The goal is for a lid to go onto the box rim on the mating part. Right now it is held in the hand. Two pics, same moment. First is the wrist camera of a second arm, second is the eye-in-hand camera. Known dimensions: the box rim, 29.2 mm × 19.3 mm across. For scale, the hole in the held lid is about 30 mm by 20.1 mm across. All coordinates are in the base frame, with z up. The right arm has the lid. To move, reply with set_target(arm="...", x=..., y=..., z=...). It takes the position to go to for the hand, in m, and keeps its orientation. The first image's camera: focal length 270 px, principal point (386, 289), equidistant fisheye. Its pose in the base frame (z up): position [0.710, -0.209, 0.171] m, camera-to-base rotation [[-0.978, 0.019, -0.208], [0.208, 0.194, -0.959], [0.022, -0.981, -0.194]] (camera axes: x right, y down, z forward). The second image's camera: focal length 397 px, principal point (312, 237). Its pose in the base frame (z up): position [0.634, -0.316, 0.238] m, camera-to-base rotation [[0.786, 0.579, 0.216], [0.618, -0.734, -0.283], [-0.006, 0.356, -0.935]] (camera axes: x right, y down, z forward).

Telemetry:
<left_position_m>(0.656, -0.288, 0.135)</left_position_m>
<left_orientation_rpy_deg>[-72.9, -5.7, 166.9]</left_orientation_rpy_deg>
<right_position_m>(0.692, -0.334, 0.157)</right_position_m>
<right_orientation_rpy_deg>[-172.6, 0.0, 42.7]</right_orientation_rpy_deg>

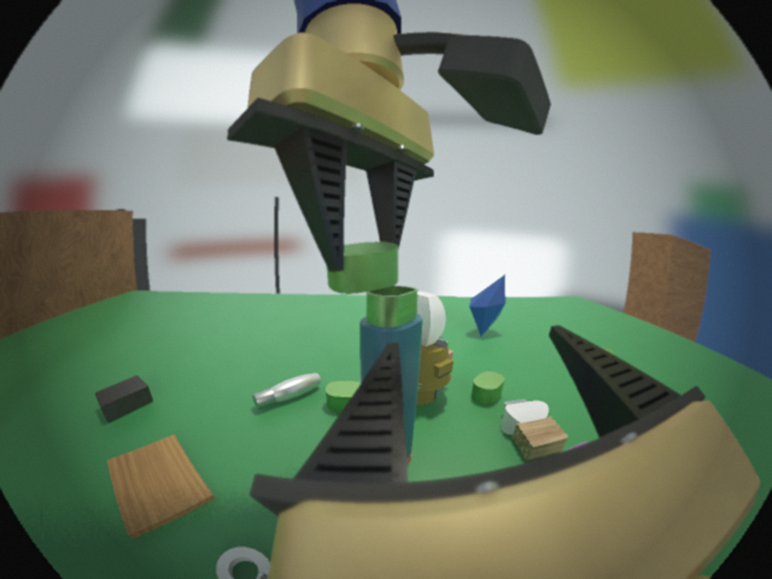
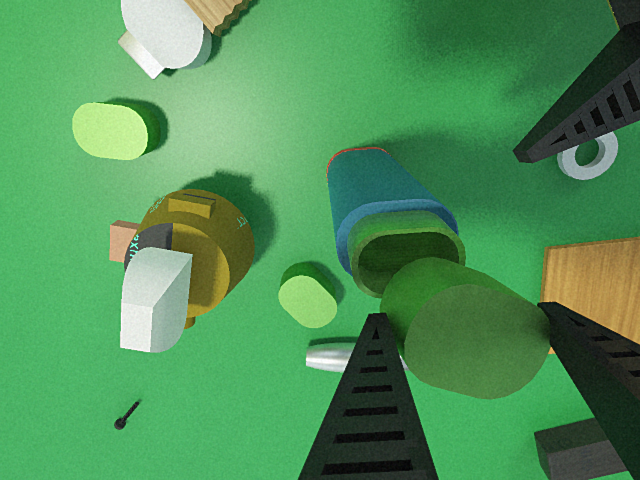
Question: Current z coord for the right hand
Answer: 0.157 m

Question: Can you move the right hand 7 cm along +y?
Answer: set_target(arm="right", x=0.692, y=-0.264, z=0.157)
